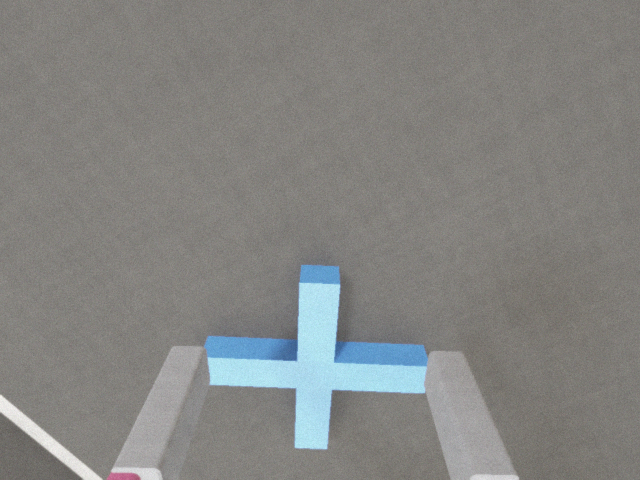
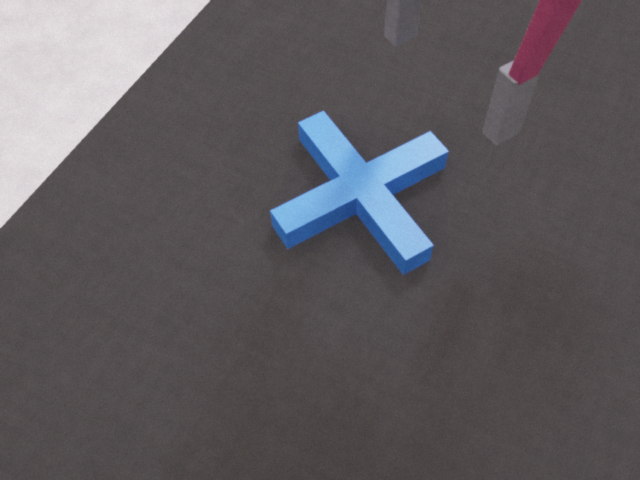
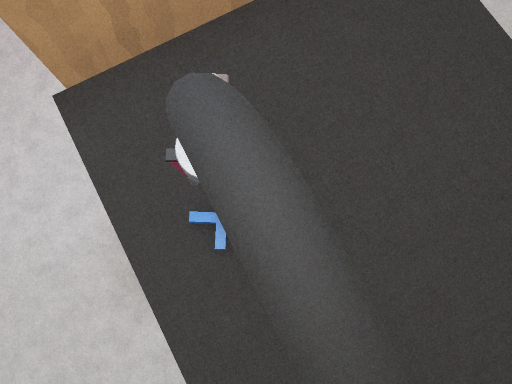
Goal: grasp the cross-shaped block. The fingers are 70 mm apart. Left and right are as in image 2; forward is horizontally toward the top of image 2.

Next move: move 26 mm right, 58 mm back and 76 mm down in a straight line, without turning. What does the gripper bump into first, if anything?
The cross-shaped block
